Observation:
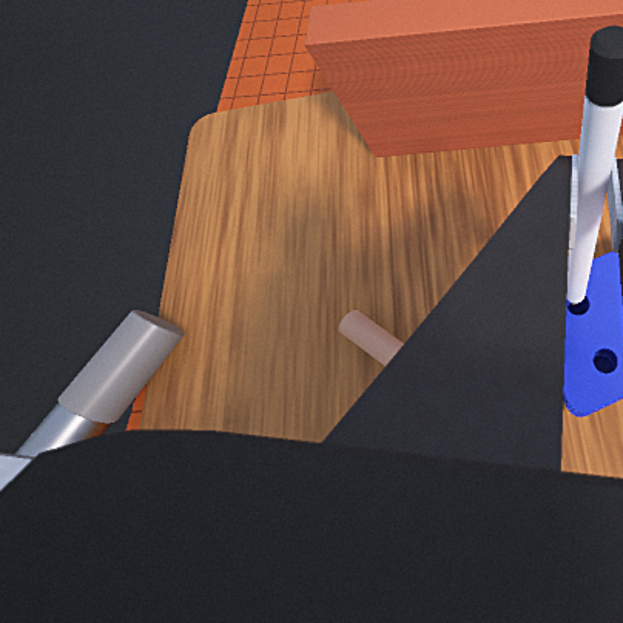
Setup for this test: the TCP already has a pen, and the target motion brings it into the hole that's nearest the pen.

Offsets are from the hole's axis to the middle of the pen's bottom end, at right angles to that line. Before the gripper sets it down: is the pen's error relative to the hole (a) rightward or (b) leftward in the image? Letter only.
b
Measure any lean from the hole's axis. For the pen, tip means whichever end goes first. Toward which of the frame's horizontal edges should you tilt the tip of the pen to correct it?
Toward the top edge
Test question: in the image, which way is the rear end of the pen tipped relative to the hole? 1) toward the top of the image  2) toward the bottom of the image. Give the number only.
1
